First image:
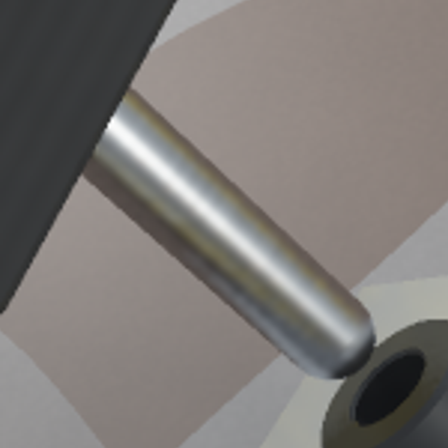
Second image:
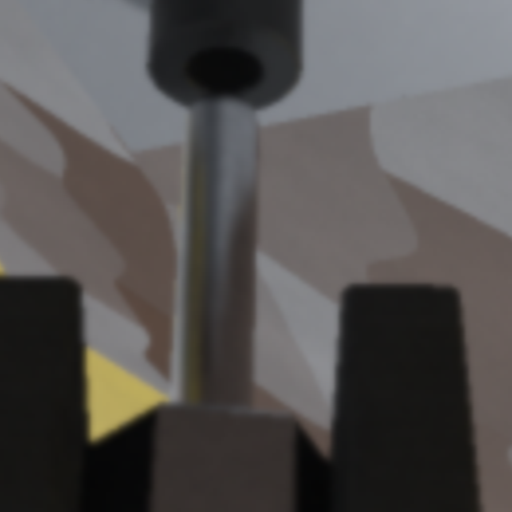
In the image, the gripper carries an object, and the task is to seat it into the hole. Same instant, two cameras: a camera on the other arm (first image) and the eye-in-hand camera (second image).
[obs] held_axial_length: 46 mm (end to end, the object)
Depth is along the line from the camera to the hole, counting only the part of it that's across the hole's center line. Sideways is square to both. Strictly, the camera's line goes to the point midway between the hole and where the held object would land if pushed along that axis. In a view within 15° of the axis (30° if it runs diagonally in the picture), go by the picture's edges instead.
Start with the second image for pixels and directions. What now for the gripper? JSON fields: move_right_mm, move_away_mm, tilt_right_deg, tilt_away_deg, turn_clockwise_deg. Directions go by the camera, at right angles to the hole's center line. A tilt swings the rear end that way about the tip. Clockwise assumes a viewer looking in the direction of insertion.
{"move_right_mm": 0.0, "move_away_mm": 0.0, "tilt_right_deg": 0, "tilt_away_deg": 0, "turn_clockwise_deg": 0}
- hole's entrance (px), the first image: [387, 387]
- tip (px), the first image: [360, 363]
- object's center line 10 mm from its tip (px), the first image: [238, 251]
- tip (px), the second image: [223, 97]
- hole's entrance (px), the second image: [224, 72]
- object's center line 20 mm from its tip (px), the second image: [213, 343]
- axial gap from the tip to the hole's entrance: 2.3 mm
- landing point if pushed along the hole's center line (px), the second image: [224, 72]
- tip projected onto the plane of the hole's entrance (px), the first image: [386, 387]
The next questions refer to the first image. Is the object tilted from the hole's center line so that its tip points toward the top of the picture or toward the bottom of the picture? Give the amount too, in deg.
0.1° up
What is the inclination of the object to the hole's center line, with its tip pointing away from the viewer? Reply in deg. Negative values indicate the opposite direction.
0.1
